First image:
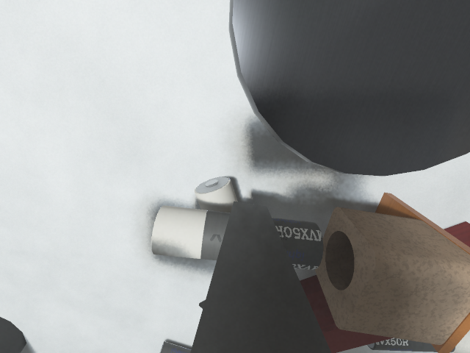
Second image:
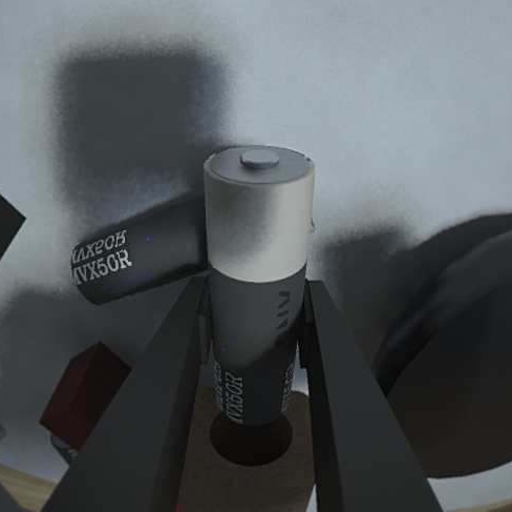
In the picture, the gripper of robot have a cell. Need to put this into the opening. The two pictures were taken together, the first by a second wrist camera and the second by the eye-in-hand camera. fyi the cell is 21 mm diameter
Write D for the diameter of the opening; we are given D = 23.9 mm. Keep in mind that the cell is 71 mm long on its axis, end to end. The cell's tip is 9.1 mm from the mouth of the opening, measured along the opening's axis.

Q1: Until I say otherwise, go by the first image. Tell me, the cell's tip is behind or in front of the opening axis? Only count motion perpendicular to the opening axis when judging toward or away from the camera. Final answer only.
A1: behind

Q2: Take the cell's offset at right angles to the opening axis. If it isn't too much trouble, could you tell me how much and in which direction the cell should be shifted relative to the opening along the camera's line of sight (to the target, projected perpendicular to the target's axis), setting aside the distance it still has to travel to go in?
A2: 5.4 mm toward the camera

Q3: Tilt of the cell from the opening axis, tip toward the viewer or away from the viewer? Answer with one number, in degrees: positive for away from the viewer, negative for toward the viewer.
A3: +3

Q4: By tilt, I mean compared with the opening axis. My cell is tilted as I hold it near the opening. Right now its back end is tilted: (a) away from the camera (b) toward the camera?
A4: b

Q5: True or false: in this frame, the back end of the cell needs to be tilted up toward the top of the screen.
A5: True

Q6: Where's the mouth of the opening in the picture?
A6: (338, 259)

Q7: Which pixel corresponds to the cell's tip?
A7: (312, 245)

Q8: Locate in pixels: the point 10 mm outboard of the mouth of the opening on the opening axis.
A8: (315, 255)

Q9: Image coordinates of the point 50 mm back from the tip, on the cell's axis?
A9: (204, 233)

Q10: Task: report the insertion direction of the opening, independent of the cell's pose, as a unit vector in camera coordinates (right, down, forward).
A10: [0.99, 0.15, 0.00]

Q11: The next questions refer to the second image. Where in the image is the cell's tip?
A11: (252, 395)

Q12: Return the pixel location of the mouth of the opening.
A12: (251, 432)

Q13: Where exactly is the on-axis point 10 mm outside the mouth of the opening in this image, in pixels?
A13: (252, 412)

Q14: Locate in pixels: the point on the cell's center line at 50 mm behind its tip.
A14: (257, 251)

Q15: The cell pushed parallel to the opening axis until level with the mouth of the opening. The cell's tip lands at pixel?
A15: (251, 414)

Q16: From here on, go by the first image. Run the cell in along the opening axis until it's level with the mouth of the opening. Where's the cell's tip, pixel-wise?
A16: (332, 248)
